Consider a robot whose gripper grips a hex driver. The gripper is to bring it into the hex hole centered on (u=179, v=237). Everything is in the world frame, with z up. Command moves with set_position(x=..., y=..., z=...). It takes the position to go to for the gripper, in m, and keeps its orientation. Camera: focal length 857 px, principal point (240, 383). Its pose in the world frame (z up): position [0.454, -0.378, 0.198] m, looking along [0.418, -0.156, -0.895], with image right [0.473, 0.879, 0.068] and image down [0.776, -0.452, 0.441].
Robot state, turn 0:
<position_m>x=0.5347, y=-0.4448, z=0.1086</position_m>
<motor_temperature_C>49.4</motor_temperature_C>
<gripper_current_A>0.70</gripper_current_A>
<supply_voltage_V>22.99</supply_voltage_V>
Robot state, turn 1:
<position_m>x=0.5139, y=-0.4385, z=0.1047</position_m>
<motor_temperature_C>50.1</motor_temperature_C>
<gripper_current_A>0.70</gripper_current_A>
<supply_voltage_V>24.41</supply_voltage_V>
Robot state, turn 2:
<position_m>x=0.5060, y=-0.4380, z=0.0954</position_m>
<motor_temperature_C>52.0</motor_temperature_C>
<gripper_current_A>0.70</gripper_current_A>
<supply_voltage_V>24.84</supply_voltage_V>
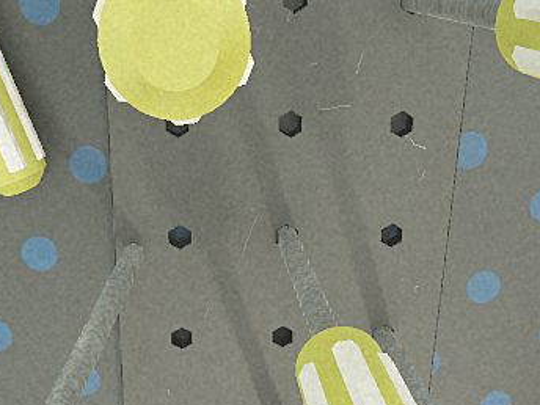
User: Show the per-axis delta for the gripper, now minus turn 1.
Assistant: x=-0.0079, y=0.0005, z=-0.0093
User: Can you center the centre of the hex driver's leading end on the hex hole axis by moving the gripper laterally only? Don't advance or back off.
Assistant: set_position(x=0.5089, y=-0.4278, z=0.0954)
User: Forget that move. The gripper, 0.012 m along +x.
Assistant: set_position(x=0.5180, y=-0.4380, z=0.0954)
